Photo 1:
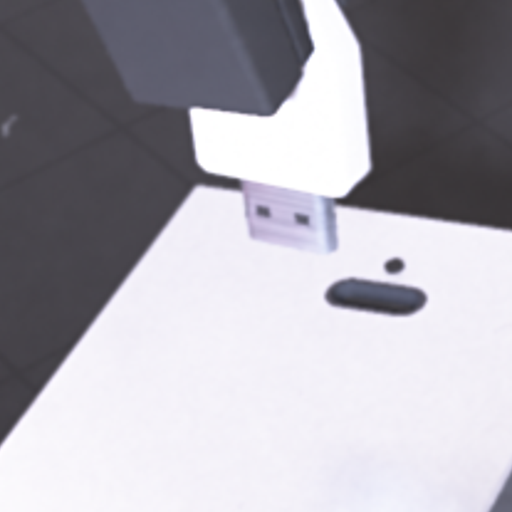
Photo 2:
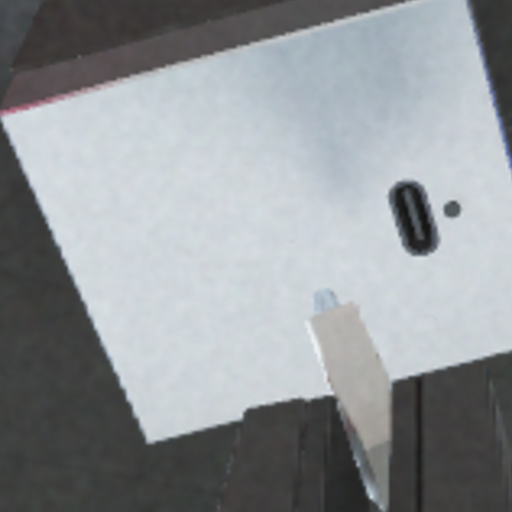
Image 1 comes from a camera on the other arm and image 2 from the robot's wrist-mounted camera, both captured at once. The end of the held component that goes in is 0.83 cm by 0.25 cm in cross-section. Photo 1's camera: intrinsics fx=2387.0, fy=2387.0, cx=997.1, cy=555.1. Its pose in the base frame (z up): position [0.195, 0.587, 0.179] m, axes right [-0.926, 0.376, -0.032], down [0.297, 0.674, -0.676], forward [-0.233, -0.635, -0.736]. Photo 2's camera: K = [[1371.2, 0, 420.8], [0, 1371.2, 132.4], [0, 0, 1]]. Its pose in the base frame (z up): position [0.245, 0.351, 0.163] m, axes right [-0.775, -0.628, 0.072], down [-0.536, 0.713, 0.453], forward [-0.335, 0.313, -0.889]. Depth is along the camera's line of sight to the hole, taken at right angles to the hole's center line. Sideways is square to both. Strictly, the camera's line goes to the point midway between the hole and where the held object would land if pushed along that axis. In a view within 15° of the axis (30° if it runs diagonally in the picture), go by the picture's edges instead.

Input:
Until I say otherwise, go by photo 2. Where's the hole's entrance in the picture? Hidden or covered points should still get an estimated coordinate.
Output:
(414, 218)
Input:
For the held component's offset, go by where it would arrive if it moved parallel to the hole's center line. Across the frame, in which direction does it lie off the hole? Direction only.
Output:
left
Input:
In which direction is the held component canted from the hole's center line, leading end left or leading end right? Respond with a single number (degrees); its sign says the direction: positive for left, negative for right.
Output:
12
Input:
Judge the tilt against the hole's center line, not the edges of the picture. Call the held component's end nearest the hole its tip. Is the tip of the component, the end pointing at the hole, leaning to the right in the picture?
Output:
No
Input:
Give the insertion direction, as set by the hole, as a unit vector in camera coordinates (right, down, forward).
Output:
[-0.07, -0.45, 0.89]
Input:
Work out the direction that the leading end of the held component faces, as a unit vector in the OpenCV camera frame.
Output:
[-0.28, -0.44, 0.85]
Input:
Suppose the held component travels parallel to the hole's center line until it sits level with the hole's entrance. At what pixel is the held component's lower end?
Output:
(329, 243)
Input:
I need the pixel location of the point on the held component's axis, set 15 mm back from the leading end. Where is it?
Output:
(367, 409)
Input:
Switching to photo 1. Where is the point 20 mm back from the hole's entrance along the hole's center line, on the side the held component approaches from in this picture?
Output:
(325, 125)
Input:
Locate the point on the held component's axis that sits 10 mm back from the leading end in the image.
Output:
(281, 138)
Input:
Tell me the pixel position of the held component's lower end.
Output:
(293, 242)
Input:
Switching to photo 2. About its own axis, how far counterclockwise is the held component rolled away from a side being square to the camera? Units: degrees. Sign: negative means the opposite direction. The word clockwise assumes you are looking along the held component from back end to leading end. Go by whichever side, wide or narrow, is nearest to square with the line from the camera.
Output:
-3
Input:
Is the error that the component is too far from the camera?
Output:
Yes
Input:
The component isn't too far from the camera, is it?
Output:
Yes, it is.
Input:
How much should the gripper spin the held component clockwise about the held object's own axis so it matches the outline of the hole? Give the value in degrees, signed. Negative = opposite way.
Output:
-1
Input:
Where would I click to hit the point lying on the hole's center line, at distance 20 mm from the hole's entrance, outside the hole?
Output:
(427, 322)
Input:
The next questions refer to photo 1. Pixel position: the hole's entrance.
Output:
(375, 297)
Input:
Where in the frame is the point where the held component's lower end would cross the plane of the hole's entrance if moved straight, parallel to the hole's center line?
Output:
(334, 368)
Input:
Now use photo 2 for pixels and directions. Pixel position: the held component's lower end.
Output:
(330, 319)
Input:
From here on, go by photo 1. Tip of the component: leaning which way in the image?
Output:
Left
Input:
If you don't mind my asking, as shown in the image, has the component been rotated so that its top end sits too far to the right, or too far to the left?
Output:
Its top end sits 9° too far to the right.
